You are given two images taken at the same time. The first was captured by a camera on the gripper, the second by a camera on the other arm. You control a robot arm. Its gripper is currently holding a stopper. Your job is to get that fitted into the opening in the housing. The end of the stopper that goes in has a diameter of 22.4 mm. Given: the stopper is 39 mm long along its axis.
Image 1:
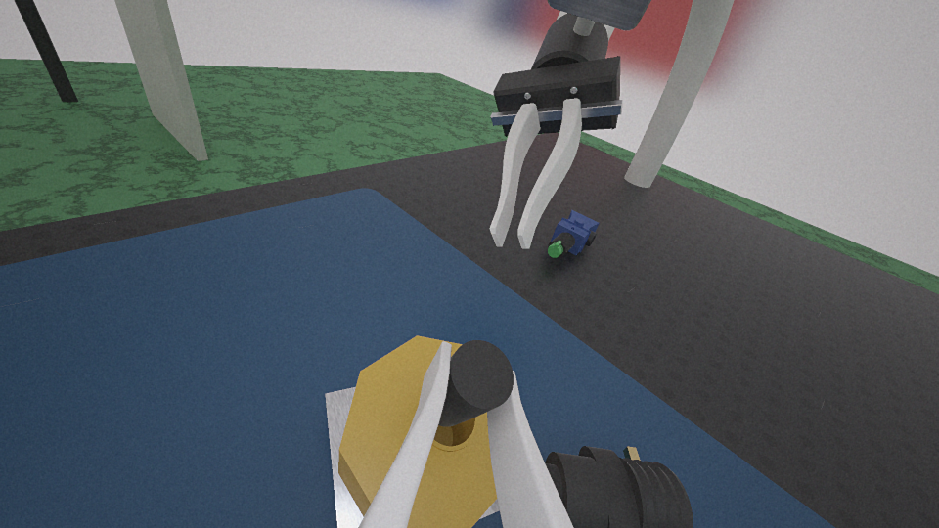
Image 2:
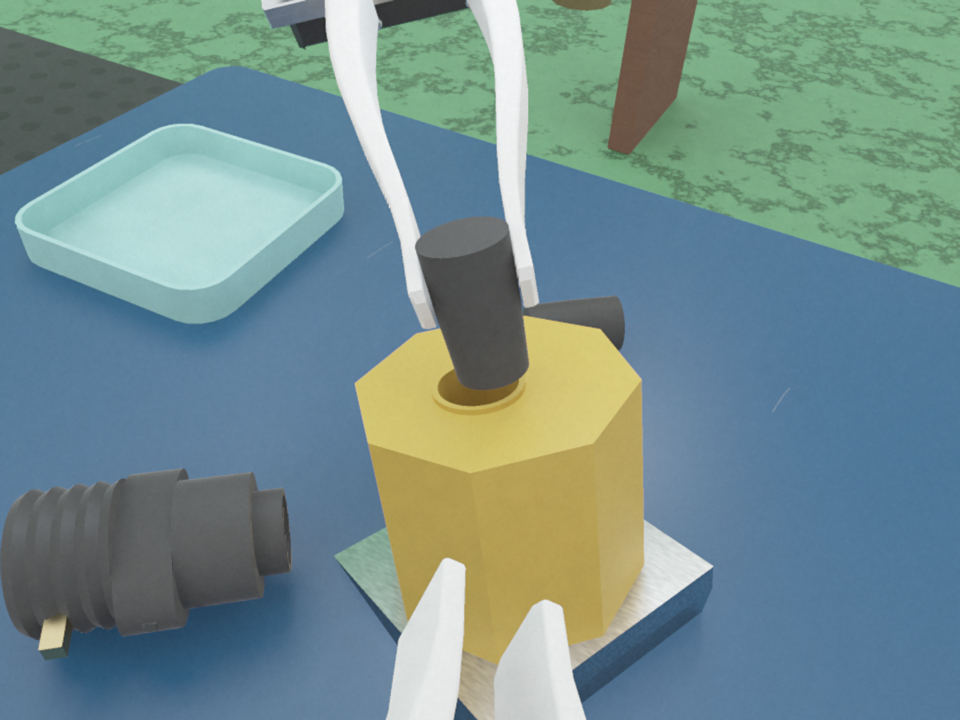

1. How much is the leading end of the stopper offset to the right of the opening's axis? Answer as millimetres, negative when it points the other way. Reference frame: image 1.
-4

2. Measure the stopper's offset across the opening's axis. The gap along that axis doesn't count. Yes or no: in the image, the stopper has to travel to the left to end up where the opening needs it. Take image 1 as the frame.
No

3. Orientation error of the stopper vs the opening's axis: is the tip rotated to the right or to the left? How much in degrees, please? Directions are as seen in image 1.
5° left

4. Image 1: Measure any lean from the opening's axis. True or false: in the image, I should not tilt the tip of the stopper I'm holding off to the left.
True

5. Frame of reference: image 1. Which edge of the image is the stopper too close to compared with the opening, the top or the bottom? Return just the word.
top

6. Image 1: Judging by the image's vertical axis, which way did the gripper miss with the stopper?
Up
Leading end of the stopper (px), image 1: [446, 401]
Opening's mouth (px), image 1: [450, 417]
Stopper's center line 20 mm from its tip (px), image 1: [463, 388]
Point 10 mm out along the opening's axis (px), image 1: [456, 410]
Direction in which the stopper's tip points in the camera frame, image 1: [-0.38, 0.55, 0.74]
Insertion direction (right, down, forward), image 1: [-0.29, 0.59, 0.75]
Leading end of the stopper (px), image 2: [493, 369]
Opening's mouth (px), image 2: [478, 383]
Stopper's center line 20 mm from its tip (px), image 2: [477, 304]
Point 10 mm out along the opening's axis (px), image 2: [473, 351]
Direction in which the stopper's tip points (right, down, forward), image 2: [0.21, 0.84, 0.50]
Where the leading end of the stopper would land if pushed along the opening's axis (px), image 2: [495, 387]
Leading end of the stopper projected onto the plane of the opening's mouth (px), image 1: [442, 405]
